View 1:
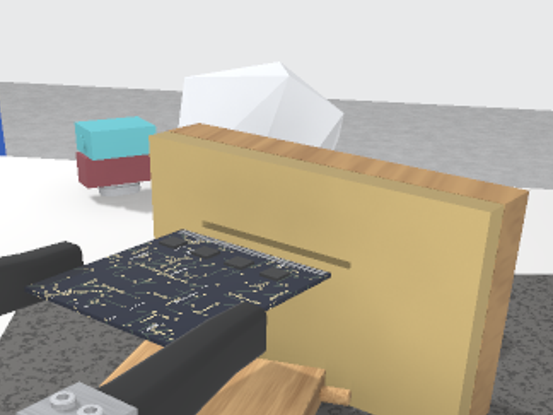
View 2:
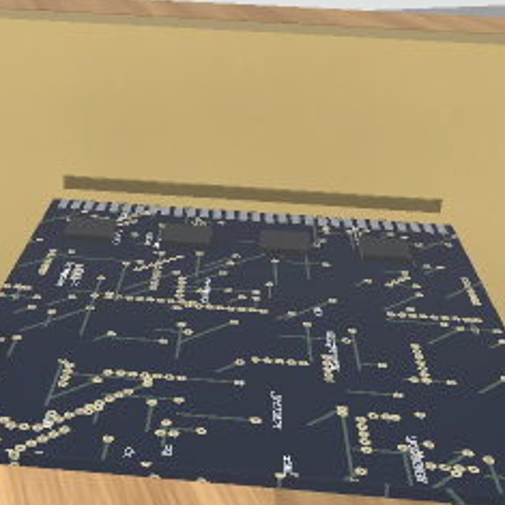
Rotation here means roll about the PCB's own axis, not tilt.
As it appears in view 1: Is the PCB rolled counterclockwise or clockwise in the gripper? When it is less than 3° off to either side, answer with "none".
none
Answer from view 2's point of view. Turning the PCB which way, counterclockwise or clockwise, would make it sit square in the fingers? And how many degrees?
0°
